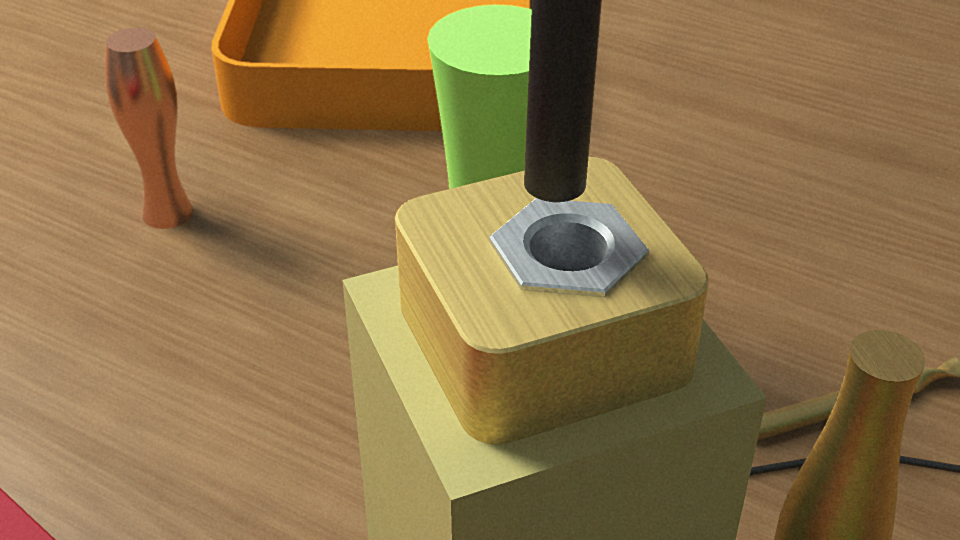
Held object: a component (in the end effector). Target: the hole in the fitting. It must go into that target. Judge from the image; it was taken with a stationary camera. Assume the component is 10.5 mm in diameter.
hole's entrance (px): [568, 241]
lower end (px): [554, 183]
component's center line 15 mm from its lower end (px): [559, 107]
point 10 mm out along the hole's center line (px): [571, 194]
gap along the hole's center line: 10.2 mm
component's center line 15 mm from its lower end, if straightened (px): [558, 108]
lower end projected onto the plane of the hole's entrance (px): [552, 230]
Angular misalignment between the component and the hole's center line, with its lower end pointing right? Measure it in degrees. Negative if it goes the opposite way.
-1
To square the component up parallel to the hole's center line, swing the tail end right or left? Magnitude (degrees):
1° left
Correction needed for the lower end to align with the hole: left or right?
right
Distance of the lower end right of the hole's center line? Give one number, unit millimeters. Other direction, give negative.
-2.9
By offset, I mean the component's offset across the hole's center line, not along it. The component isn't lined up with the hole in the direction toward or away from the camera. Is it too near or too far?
Too far
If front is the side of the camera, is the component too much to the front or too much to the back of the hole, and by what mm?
Too much to the back, 2.7 mm.
